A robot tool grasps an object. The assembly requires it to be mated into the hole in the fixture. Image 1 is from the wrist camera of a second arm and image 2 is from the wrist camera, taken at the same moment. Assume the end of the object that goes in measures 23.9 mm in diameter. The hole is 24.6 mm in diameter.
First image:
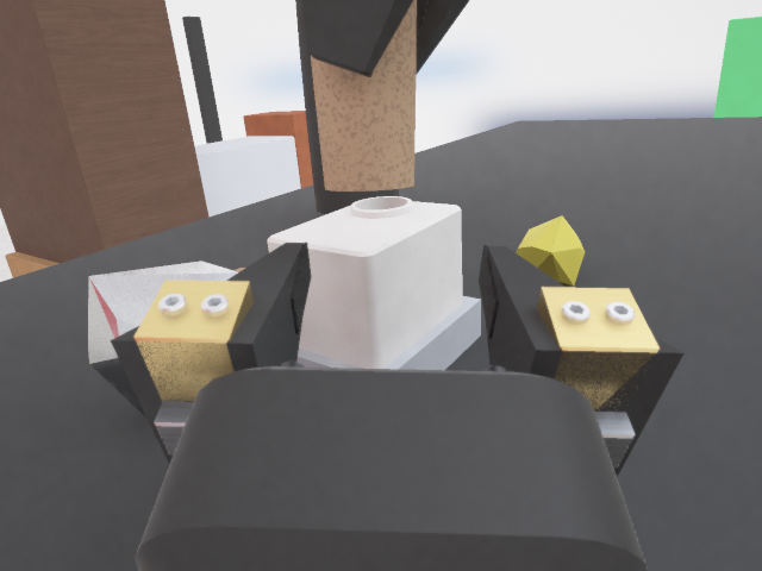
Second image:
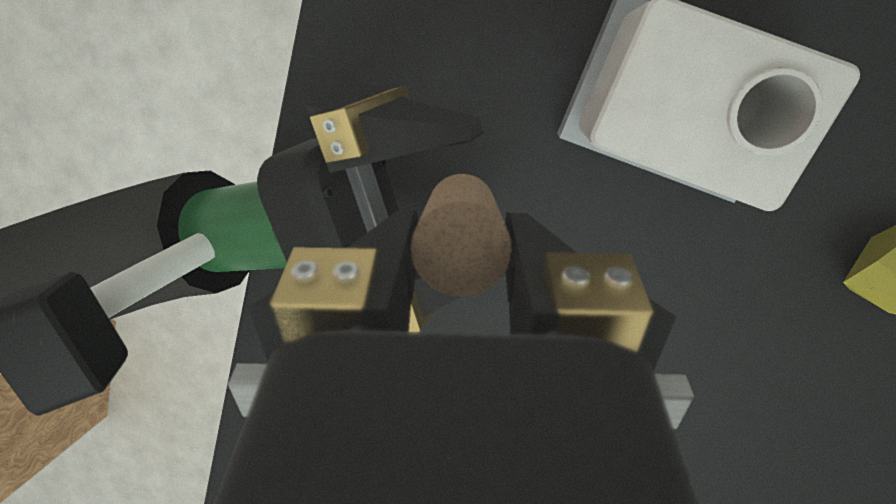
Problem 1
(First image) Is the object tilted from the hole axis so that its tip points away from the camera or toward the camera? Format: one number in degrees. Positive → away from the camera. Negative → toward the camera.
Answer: -6
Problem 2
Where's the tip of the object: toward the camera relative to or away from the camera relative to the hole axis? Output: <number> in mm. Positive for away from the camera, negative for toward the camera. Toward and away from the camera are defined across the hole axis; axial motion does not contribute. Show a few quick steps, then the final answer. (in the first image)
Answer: The first image: tip at (369, 186), hole at (381, 203)
The second image: tip at (461, 206), hole at (775, 112)
Let g be the gap along the axis, d the offset away from the first image's camera, and s the offset to the right in the first image
s ≈ -3.3 mm
In the first image it looks 4.3 mm out along the axis: 0.97 g + 0.23 d = 4.3
In the second image it looks -78.5 mm out along the axis: 0.4 g + 0.82 d + 0.4 s = -78.5
Solving: g = 30.2 mm, d = -108.9 mm
Answer: -108.9
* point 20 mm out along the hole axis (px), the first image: (377, 159)
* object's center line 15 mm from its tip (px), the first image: (366, 123)
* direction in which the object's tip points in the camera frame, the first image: [0.04, 0.96, 0.27]
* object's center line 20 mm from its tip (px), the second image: (461, 223)
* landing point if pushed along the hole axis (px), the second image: (471, 188)
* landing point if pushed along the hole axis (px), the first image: (378, 296)
